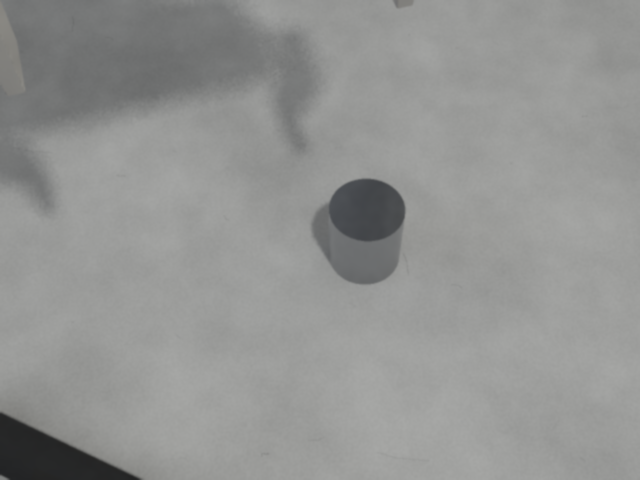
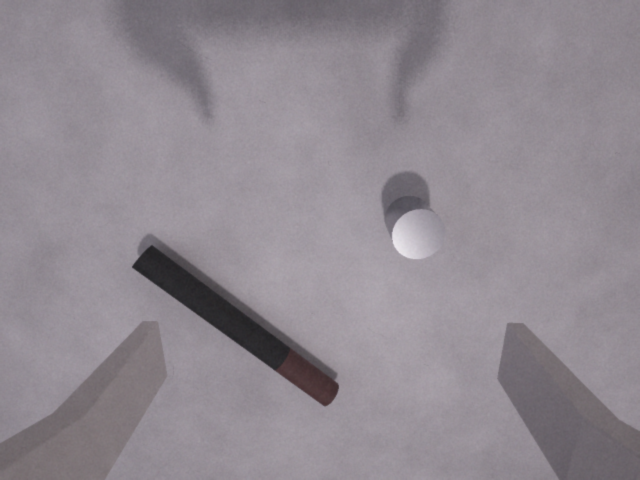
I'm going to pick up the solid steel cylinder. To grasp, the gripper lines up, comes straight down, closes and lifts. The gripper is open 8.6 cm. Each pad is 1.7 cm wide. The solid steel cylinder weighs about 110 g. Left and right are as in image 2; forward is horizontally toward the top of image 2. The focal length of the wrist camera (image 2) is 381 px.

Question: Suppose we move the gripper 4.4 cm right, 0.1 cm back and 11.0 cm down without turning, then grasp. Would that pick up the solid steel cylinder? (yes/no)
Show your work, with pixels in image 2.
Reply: Open fingertips: (332, 226) and (498, 226)
Their height above the table: 1.0 cm
Way in: clear.
The fingers overlap it by 1.8 cm from their tips.
Width at the pads: 2.4 cm
Once gripped, the pads press on it head-on.
Weight: about 110 g
Center of mass: (412, 225), 0.1 cm horizontally from the middle of where it's gripped
The pads can hold that.
Answer: yes
